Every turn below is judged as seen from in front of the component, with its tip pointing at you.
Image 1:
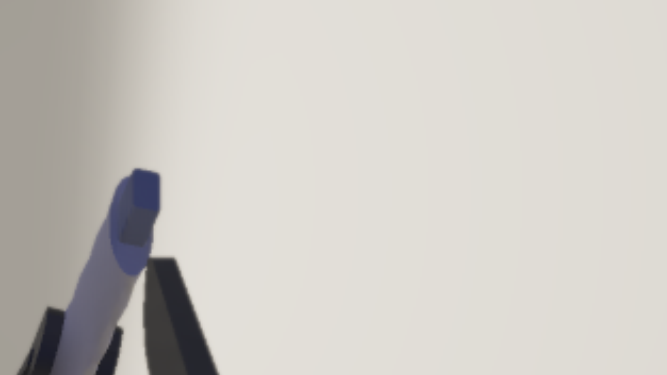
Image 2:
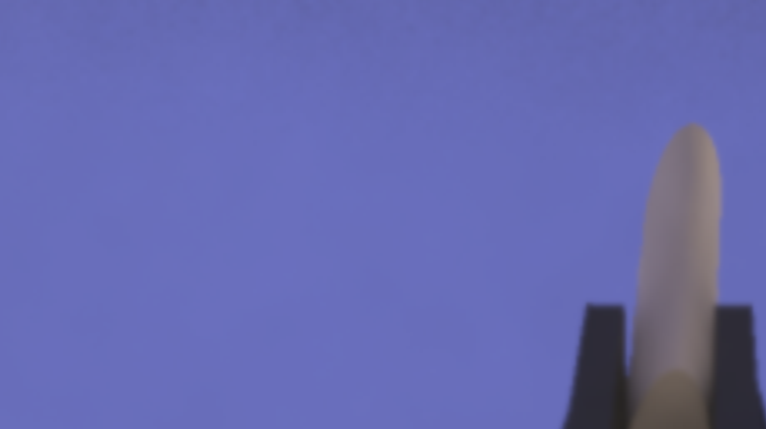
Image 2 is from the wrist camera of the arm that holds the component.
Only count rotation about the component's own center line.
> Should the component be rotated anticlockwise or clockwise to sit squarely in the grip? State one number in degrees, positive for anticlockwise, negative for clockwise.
-7
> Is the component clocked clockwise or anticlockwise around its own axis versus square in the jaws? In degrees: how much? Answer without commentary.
7° anticlockwise
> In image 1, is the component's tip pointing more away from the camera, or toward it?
Toward
